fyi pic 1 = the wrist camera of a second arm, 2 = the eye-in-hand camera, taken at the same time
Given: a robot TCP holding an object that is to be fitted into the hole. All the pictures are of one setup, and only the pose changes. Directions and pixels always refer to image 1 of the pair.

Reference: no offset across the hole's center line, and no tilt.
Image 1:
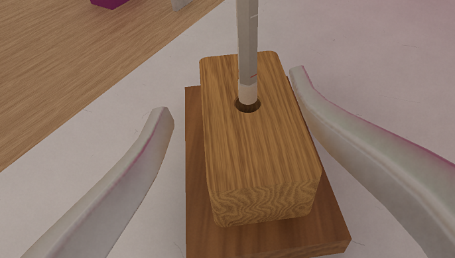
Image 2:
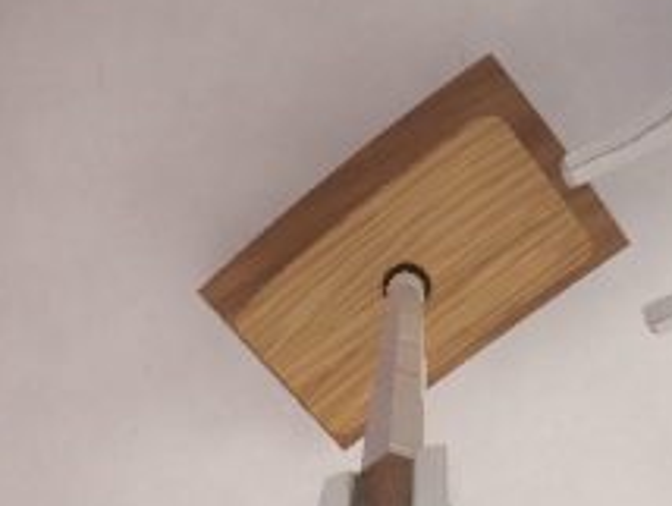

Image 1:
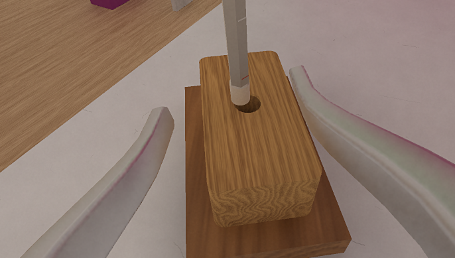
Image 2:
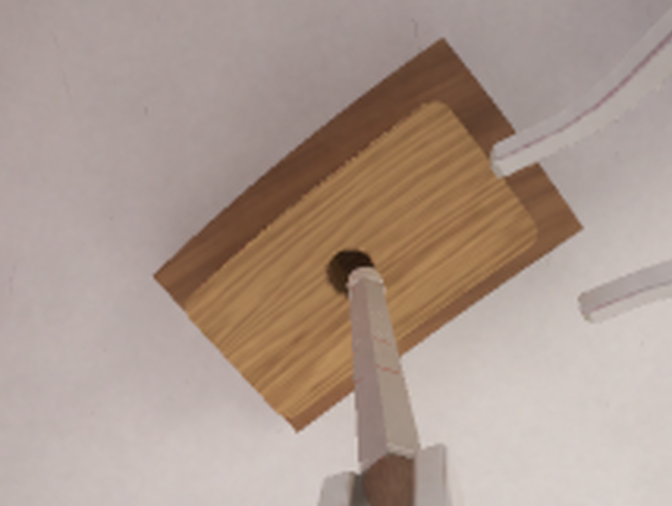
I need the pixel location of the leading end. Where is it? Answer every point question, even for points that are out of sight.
x=240, y=99
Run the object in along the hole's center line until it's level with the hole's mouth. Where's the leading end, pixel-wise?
x=240, y=106
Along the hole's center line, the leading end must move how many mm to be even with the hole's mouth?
5.5 mm

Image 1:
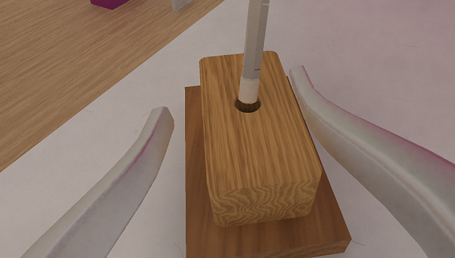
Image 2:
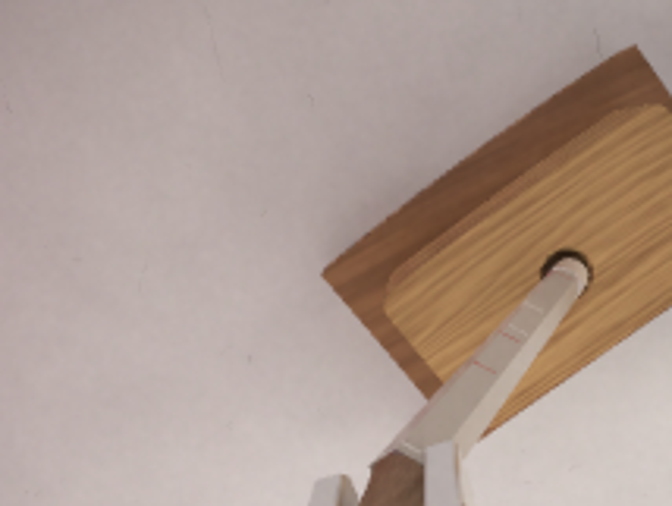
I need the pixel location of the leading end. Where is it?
x=247, y=100
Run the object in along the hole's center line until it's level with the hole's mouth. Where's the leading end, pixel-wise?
x=247, y=103
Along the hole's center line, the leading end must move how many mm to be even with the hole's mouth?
2.1 mm

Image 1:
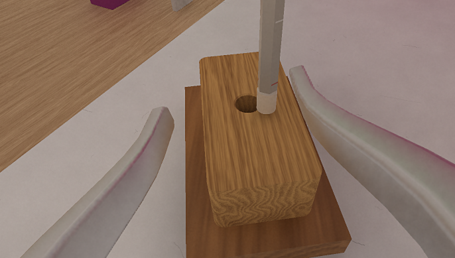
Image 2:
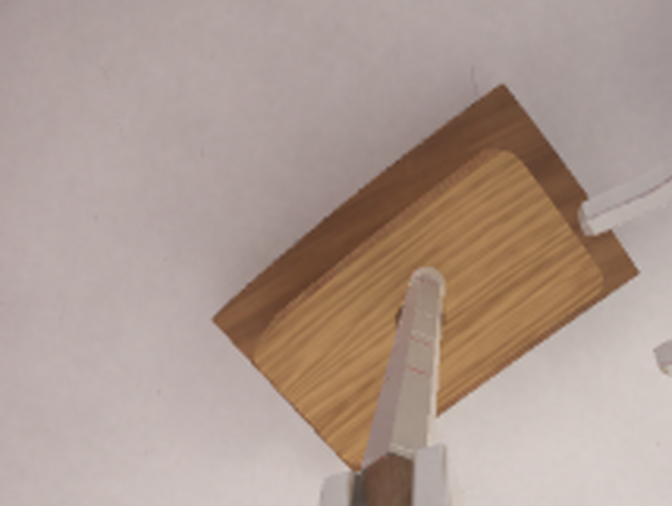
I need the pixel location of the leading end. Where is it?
x=266, y=109
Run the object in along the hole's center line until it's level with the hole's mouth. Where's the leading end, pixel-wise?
x=265, y=112
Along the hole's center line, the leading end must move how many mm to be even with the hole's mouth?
2.6 mm

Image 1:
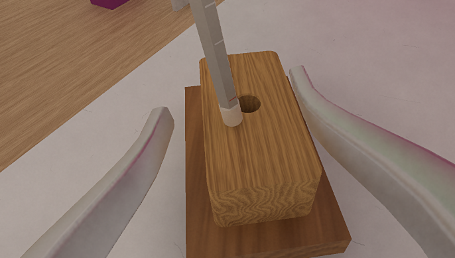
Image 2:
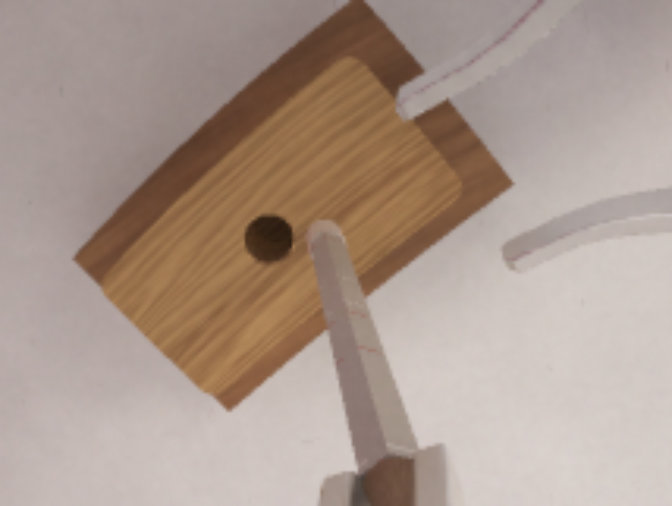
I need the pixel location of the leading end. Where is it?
x=233, y=120
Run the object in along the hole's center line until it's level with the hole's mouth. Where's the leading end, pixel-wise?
x=233, y=121
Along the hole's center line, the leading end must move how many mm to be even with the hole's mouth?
0.7 mm
